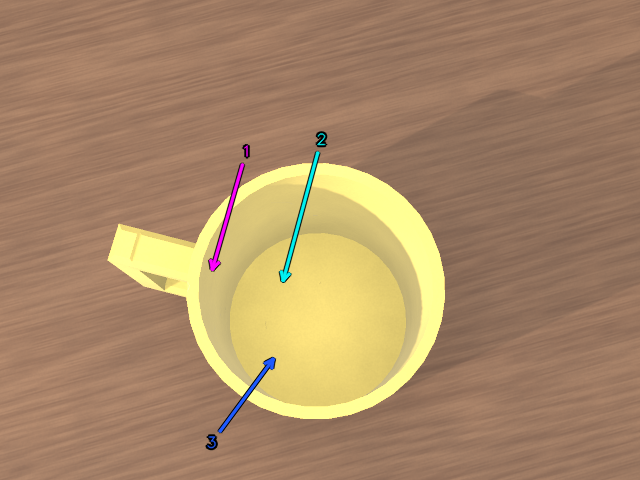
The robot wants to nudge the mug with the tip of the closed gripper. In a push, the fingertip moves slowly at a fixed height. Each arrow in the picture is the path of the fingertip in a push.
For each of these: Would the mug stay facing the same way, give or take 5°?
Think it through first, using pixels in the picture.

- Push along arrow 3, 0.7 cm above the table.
Center of mass: (299, 304)
Path: (220, 431) to (273, 359)
Looking along the push, its line passes 0.1 cm right of the center of mass.
That leaves almost no lever to turn it.
Answer: Yes
